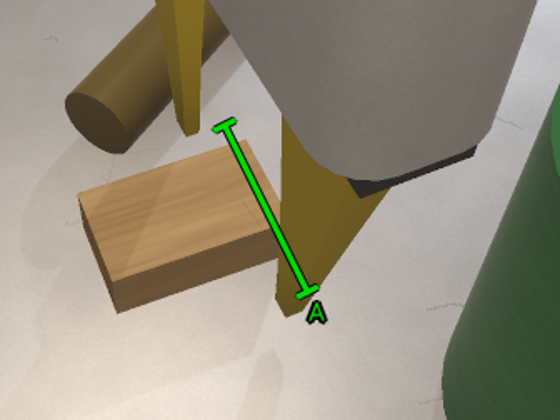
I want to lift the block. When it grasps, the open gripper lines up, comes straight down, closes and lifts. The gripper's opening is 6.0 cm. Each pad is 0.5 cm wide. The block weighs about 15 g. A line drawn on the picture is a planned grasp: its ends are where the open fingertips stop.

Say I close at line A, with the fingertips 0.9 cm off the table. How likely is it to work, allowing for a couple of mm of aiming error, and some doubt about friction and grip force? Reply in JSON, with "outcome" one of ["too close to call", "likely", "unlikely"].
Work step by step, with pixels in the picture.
Open fingertips: [224, 125] and [307, 291]
Way in: clear.
The fingers overlap it by 0.8 cm from their tips.
Width at the pads: 2.9 cm
Once gripped, the pads press on it head-on.
Weight: about 15 g
Center of mass: [183, 224], 2.4 cm horizontally from the middle of where it's gripped
The pads can hold that.
Answer: {"outcome": "likely"}
